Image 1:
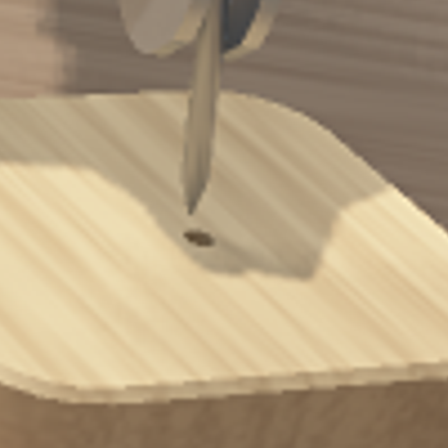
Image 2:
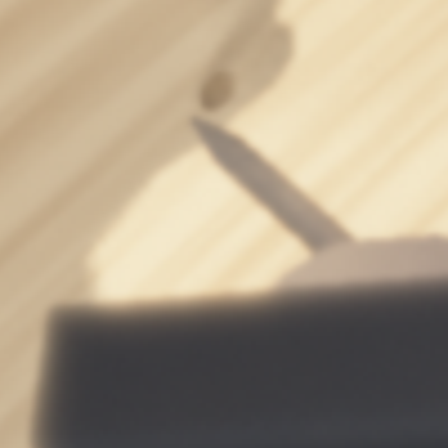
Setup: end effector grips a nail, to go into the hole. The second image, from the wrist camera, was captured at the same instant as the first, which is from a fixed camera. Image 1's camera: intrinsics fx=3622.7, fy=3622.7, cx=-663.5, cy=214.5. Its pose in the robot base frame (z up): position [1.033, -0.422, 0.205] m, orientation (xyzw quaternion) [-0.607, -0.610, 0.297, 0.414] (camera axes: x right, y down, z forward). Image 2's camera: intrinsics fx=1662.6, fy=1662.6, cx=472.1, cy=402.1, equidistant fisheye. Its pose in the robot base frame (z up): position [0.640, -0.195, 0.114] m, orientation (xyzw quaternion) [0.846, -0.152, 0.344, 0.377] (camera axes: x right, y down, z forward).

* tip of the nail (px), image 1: (190, 214)
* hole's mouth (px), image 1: (199, 238)
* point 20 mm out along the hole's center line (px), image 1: (247, 77)
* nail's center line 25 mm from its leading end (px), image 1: (213, 12)
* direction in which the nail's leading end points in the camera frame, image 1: [0.02, 0.86, 0.51]
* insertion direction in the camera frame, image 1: [-0.14, 0.86, 0.48]
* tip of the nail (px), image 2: (192, 118)
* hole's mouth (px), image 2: (218, 91)
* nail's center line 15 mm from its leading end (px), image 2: (318, 232)
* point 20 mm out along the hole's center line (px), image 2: (388, 209)
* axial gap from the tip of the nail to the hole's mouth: 1.1 mm
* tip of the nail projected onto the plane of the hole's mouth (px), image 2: (184, 112)
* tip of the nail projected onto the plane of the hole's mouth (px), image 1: (188, 222)
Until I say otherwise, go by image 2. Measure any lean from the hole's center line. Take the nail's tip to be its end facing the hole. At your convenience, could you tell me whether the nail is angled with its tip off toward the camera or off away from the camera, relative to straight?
Toward
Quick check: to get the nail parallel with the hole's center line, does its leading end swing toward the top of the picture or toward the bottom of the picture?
down
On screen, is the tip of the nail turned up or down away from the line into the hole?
up
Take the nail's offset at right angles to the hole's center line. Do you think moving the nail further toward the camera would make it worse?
Yes
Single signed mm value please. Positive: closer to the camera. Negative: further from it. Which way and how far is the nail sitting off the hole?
1.8
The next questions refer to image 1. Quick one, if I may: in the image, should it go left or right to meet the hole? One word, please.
right
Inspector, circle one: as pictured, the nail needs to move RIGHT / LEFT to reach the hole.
Right
